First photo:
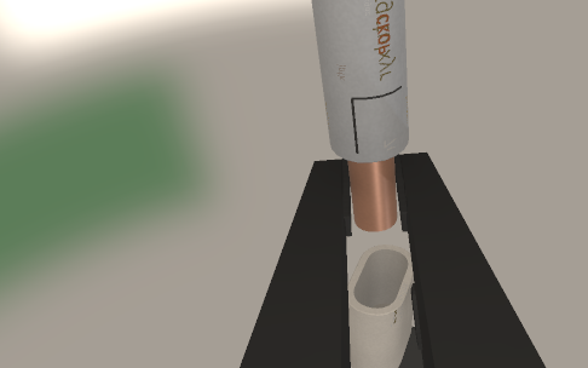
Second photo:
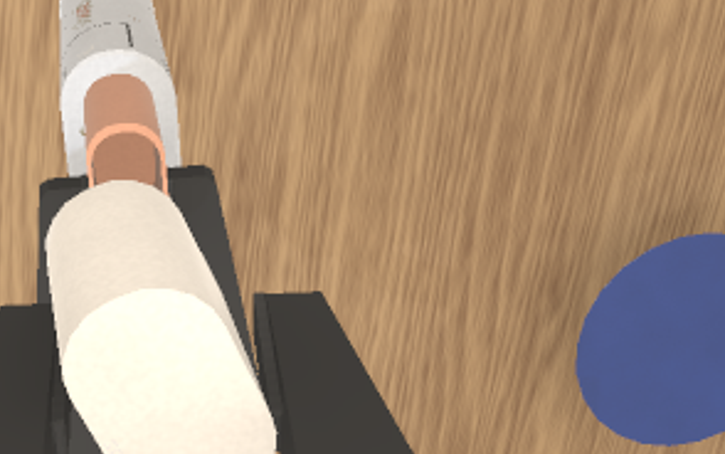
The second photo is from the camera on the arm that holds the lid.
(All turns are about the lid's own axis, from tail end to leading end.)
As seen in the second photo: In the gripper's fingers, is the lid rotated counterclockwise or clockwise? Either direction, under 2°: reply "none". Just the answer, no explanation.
counterclockwise
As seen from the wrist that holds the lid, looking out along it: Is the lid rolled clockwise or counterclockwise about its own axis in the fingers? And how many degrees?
23° counterclockwise
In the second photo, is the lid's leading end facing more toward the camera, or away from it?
away
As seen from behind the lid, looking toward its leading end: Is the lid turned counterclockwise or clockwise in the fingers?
counterclockwise
